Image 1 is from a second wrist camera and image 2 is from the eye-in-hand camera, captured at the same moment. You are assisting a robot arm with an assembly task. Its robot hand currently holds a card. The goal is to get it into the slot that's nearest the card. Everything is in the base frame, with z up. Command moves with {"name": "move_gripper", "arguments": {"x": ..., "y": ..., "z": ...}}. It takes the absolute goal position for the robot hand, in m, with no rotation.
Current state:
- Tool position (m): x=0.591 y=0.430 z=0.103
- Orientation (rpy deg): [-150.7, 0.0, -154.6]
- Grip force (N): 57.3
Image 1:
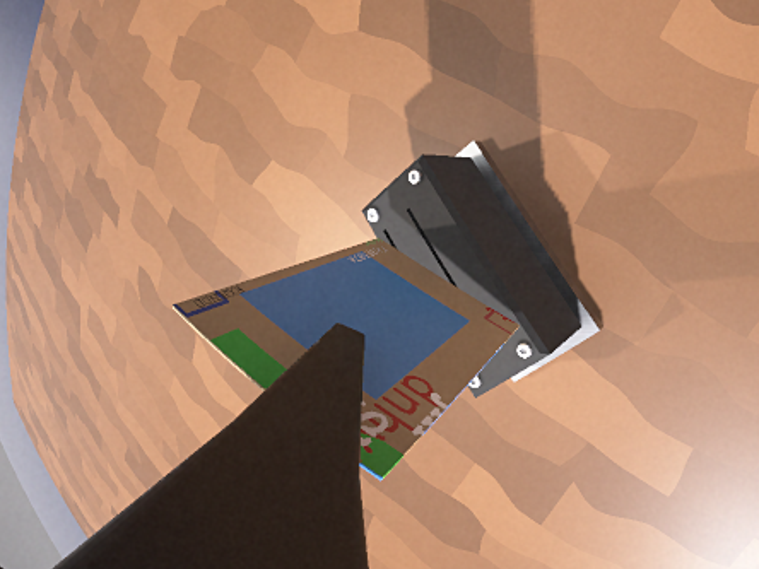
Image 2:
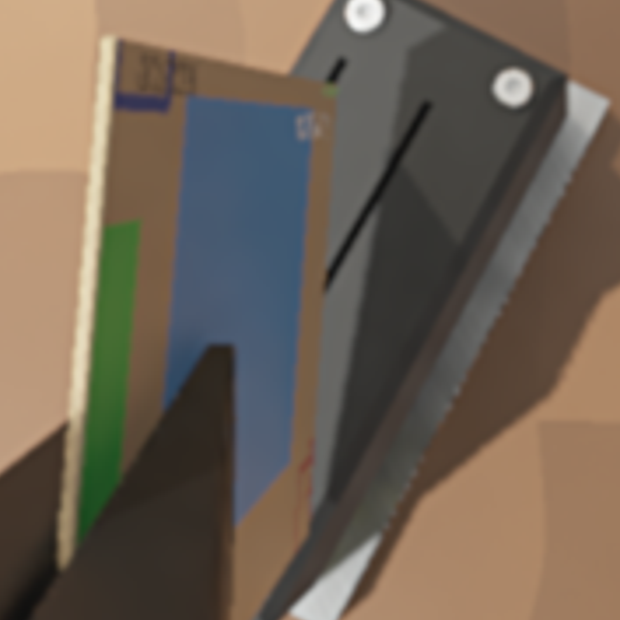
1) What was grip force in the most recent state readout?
57.3 N
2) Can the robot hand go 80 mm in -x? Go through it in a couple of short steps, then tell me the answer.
Now at x=0.591 y=0.430 z=0.103
Move by x=-0.080 y=0.000 z=0.000
x: 0.591 - 0.080 = 0.511
y: 0.430 + 0.000 = 0.430
z: 0.103 + 0.000 = 0.103
Answer: {"name": "move_gripper", "arguments": {"x": 0.511, "y": 0.430, "z": 0.103}}
